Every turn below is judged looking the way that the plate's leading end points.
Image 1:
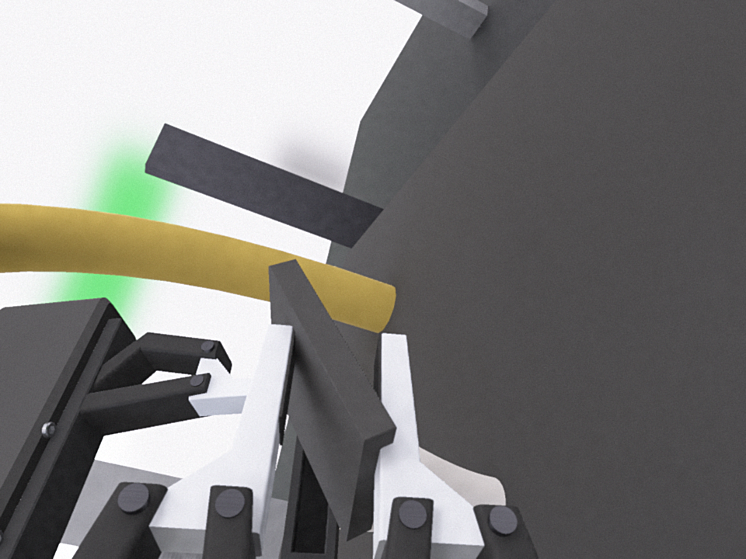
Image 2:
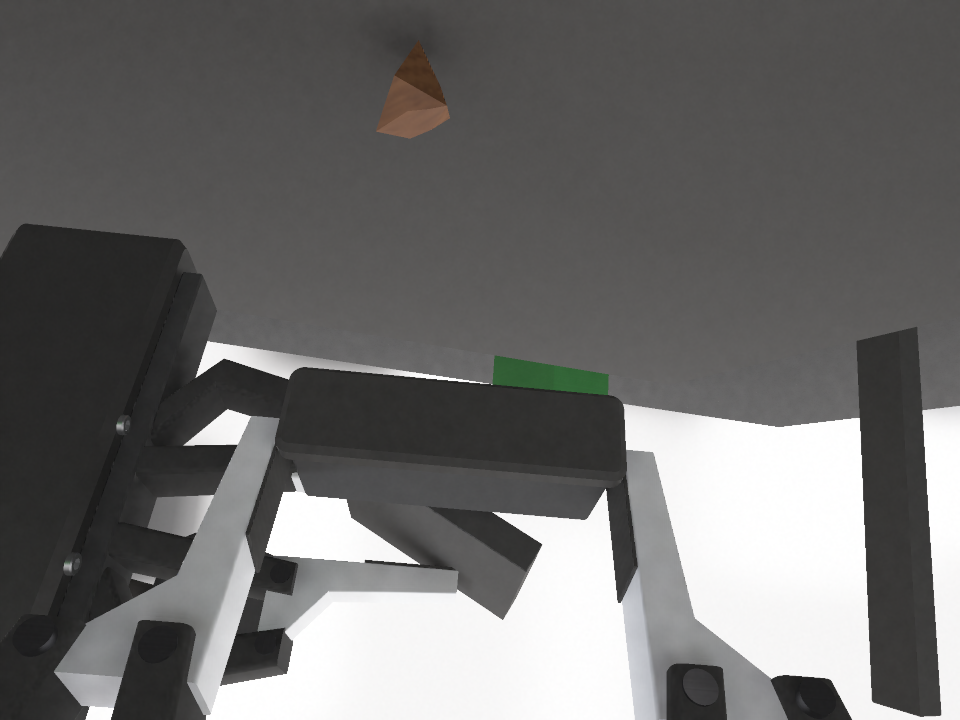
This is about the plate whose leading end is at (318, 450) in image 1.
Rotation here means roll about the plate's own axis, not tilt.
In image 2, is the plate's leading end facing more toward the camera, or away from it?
Toward

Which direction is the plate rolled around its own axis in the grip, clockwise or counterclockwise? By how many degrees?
Counterclockwise, 28.8 degrees

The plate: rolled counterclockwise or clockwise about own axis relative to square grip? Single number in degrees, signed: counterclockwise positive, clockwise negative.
28.8
